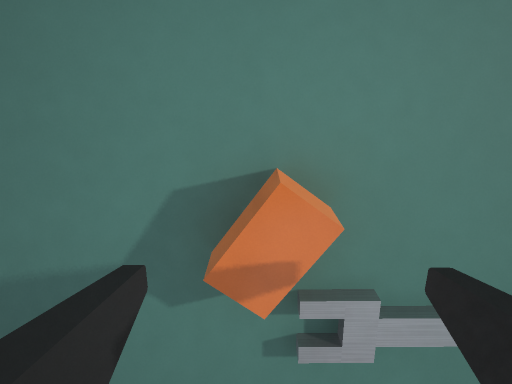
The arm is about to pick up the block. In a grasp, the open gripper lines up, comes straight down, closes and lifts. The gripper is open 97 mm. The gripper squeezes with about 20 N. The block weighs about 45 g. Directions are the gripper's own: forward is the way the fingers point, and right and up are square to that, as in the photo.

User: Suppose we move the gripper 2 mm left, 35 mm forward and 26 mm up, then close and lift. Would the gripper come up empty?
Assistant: Yes

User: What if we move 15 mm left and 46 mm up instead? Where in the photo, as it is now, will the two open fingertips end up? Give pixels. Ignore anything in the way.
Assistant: (83, 145) and (400, 147)

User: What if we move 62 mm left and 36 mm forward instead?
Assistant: (37, 232) and (249, 234)

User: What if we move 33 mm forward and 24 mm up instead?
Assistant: (167, 184) and (396, 185)
